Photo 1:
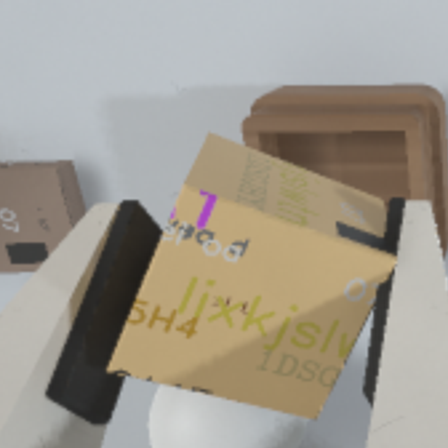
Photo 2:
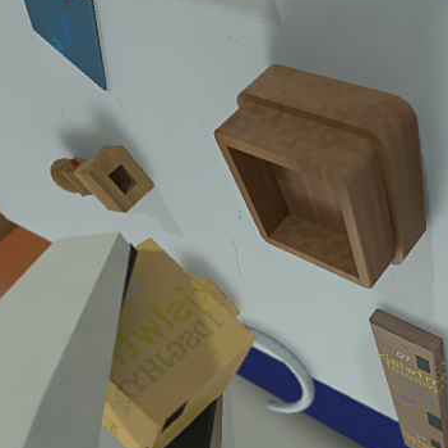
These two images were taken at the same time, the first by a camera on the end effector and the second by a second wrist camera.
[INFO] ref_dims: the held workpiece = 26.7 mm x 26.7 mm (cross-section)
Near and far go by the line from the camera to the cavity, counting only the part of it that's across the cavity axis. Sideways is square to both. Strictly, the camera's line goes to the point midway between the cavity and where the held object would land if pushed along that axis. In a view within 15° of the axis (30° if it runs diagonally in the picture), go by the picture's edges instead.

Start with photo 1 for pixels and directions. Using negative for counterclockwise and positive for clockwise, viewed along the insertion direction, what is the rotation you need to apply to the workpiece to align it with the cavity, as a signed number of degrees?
-29°
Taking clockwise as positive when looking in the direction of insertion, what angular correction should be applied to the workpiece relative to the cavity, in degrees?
-29°
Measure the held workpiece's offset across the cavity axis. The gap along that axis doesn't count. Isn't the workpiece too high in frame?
Yes
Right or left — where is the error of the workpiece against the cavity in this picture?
Left
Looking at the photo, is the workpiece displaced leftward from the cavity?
Yes
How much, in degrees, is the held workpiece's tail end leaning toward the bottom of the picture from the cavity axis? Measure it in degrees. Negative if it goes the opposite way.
2
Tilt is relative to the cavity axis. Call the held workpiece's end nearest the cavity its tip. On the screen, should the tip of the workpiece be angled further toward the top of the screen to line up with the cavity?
No
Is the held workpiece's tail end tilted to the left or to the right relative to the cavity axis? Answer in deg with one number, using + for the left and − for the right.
-16
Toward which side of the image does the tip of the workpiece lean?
Left
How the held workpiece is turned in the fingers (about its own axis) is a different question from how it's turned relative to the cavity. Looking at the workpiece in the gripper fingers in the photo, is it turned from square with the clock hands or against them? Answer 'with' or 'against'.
with
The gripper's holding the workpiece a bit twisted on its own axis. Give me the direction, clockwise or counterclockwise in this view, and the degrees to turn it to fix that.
Counterclockwise, 30°
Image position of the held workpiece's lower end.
(267, 241)
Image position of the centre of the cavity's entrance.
(339, 201)
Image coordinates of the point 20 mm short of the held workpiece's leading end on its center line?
(257, 304)
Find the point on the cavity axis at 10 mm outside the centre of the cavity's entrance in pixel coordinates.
(325, 219)
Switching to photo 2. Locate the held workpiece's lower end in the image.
(192, 320)
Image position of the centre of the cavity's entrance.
(296, 215)
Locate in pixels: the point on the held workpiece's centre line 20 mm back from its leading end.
(109, 384)
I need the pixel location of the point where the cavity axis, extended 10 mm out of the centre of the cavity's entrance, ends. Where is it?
(267, 247)
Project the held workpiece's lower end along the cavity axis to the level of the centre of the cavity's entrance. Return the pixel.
(285, 218)
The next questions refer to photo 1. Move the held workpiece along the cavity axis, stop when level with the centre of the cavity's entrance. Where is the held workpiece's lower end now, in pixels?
(322, 181)
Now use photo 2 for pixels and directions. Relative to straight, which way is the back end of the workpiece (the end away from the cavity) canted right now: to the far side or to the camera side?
Camera side
